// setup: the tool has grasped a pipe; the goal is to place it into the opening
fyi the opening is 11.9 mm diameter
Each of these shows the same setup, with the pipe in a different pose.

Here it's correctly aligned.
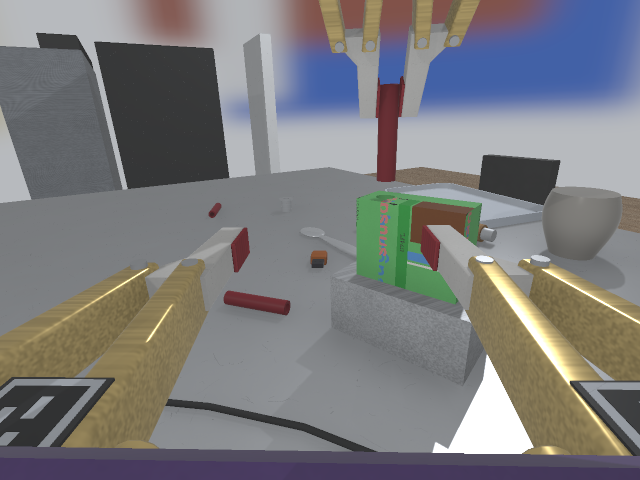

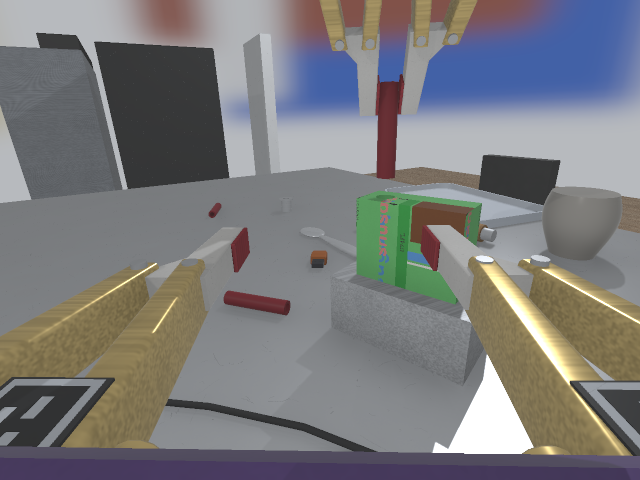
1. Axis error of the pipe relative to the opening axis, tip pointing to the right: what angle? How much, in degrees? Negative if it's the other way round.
0
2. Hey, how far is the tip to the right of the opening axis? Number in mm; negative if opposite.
-0.3
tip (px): (385, 177)
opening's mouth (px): (385, 196)
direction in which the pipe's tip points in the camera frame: [0.03, 0.95, 0.32]
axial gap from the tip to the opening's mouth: 11.9 mm

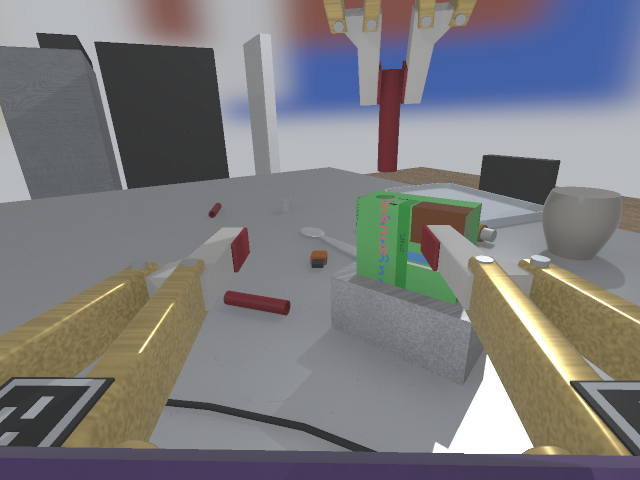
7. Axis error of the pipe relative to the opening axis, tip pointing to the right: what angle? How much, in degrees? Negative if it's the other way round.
0
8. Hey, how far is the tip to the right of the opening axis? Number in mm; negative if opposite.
0.5
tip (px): (387, 170)
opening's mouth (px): (385, 196)
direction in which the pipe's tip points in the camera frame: [0.04, 0.92, 0.40]
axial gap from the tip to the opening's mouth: 17.3 mm

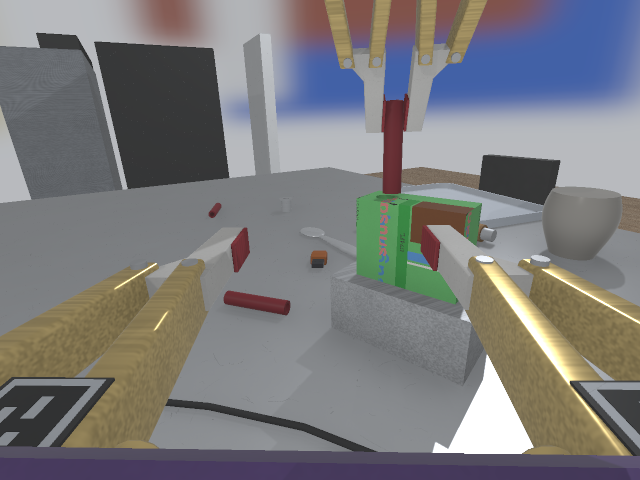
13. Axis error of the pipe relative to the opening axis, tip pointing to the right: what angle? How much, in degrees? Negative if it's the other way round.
1
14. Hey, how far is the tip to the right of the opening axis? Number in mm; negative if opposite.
3.9
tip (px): (391, 193)
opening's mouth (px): (385, 196)
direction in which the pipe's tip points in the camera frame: [0.02, 0.97, 0.23]
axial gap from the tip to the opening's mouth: 2.1 mm
